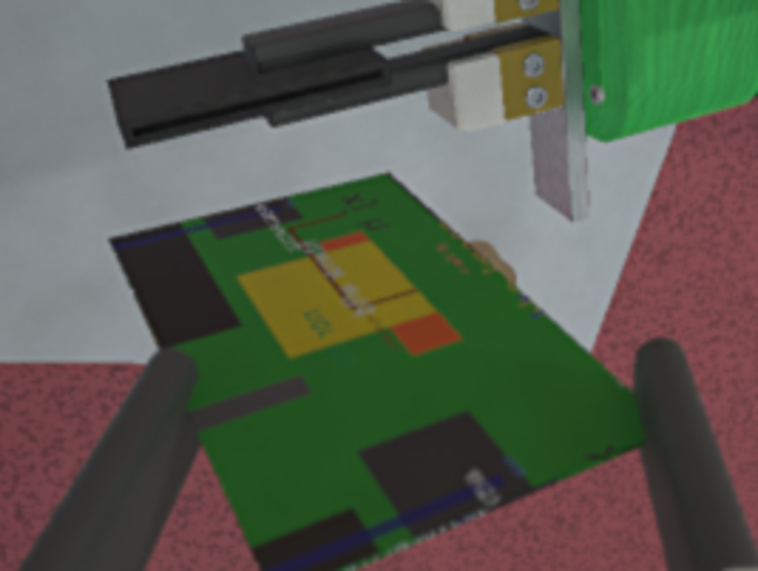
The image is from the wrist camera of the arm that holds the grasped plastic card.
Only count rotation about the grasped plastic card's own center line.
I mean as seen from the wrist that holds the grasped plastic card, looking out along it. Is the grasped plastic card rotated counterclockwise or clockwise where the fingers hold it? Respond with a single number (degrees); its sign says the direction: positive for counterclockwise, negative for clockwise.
-3
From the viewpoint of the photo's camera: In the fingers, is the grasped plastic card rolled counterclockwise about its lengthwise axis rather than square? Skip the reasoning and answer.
no
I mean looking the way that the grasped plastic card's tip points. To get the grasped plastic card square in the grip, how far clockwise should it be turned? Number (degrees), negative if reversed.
-3
